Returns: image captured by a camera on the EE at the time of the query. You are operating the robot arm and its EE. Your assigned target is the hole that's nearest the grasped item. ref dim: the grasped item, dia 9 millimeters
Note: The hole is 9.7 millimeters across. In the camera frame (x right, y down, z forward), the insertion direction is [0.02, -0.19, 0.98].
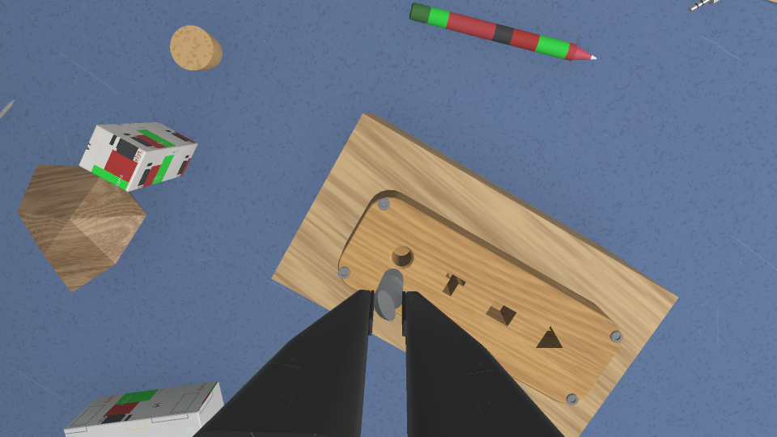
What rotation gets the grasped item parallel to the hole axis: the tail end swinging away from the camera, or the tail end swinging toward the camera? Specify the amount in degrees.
away, 12°
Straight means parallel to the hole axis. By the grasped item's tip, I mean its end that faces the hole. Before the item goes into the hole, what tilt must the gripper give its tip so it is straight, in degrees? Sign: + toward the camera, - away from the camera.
+12°
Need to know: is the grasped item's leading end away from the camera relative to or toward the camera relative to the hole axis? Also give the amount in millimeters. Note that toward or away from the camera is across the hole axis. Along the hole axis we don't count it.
away, 2.1 mm
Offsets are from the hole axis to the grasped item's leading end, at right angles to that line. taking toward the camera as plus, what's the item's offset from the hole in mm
-2.1 mm
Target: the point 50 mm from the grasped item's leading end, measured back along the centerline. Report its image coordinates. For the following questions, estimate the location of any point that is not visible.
(389, 291)
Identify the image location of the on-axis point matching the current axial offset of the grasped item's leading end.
(401, 274)
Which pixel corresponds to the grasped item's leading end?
(392, 278)
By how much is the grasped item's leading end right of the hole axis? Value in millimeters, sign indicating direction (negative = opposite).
-3.7
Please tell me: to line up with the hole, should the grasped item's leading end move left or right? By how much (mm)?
right, 3.7 mm
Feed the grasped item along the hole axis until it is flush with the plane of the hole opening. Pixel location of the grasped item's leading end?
(393, 261)
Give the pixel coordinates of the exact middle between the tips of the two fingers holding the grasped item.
(388, 297)
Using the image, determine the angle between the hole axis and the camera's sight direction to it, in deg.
15°
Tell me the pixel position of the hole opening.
(401, 257)
